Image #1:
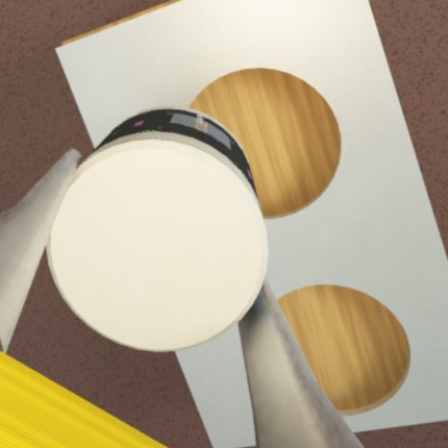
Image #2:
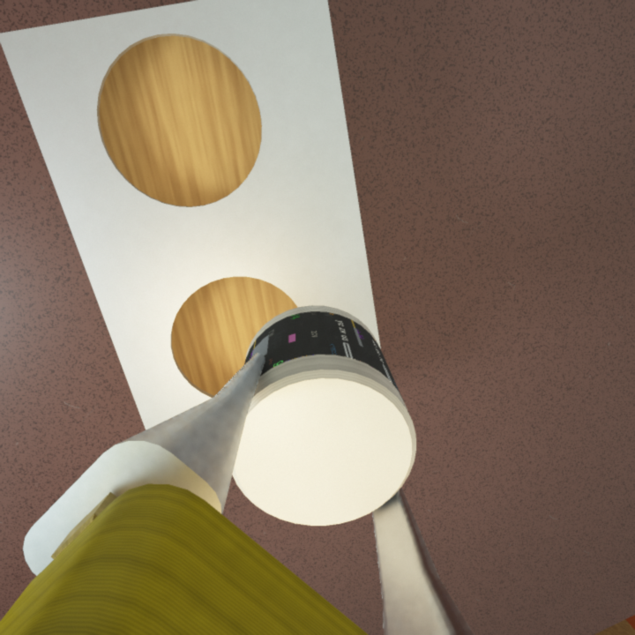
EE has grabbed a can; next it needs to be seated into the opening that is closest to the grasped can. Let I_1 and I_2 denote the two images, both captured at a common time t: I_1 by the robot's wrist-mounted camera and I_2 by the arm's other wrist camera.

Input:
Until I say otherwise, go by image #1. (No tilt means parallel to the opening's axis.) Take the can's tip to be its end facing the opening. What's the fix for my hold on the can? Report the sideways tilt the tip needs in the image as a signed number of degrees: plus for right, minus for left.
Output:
4°
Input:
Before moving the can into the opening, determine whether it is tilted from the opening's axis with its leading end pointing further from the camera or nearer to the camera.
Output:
further
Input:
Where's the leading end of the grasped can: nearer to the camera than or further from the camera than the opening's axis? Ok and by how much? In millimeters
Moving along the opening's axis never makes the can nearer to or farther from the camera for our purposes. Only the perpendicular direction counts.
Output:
13.0 mm further
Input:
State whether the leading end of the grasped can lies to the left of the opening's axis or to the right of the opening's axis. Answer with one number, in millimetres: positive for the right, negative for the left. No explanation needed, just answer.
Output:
-30.7
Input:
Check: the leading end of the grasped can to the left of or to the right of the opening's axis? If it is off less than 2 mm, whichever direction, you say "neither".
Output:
left
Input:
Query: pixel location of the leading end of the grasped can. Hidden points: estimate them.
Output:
(171, 183)
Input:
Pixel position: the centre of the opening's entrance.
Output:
(258, 146)
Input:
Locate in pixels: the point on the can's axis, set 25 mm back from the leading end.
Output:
(165, 204)
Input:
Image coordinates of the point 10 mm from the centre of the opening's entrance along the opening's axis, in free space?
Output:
(257, 152)
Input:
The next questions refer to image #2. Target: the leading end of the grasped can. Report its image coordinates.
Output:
(313, 368)
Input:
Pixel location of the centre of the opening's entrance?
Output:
(240, 342)
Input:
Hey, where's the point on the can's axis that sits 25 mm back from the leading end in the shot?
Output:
(316, 396)
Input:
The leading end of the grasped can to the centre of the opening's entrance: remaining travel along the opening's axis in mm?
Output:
39.1 mm
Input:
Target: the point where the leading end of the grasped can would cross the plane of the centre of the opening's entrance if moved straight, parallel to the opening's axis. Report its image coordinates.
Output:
(302, 339)
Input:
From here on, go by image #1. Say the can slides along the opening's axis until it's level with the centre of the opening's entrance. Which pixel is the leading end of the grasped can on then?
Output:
(186, 152)
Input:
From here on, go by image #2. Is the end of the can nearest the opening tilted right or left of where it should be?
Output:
right
